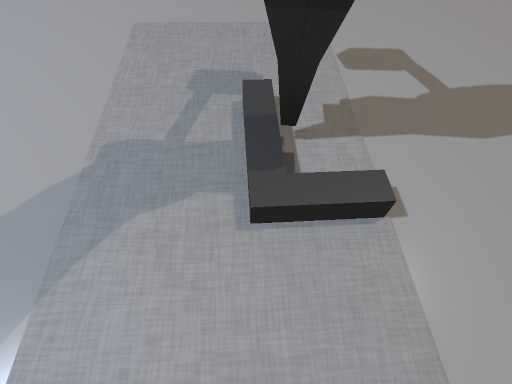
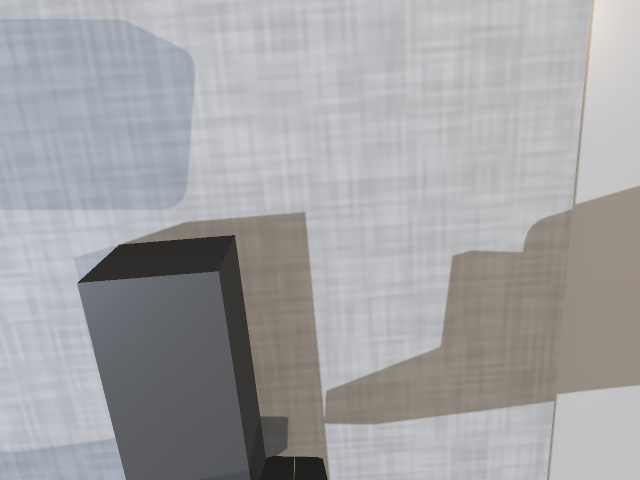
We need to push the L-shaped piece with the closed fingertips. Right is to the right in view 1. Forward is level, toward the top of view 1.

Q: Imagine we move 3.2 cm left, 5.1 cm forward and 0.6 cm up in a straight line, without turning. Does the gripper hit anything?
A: Yes.
